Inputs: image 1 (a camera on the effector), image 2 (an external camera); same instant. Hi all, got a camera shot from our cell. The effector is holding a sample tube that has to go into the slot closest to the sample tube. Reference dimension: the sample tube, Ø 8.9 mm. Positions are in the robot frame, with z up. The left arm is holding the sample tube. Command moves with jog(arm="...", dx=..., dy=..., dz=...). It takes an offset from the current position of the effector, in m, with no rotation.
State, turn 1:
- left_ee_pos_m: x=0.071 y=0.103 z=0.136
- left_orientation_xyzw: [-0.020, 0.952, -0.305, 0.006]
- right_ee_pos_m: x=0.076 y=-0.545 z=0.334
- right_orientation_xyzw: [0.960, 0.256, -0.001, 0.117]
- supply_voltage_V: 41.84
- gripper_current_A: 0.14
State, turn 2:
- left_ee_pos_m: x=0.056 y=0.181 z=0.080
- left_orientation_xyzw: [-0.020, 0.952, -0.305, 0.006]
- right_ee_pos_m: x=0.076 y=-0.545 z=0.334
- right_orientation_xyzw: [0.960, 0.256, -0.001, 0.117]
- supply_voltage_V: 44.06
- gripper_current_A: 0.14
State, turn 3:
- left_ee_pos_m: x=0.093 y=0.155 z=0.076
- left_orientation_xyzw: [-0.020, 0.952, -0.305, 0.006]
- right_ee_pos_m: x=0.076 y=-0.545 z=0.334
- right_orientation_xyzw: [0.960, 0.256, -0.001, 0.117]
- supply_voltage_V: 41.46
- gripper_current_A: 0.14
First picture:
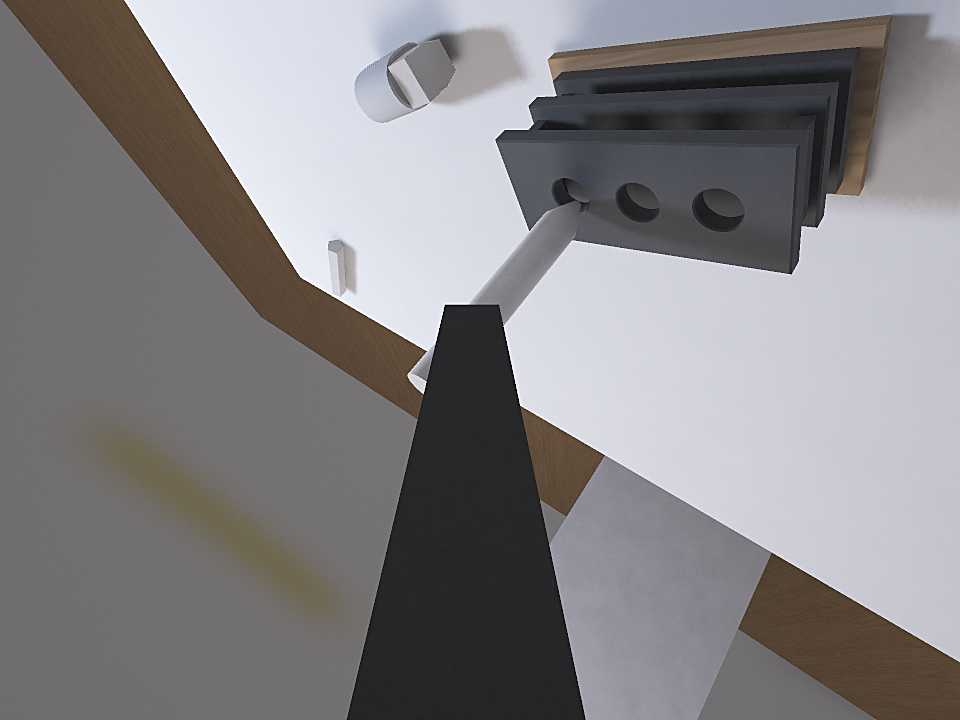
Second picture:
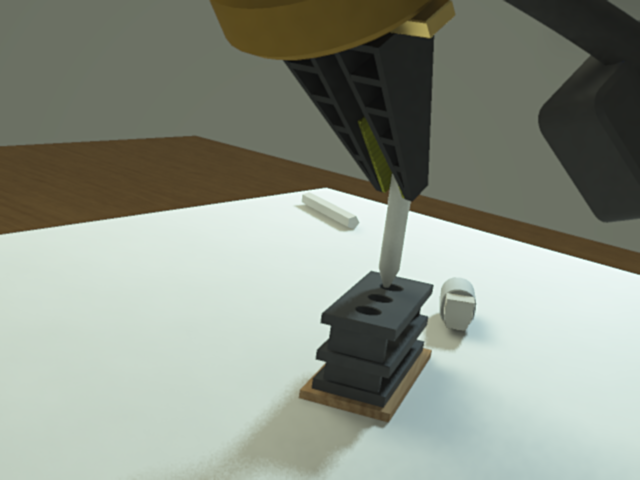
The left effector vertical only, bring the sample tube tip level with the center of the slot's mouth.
jog(arm="left", dx=0.000, dy=0.000, dz=0.000)
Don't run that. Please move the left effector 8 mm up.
jog(arm="left", dx=0.000, dy=0.000, dz=0.008)
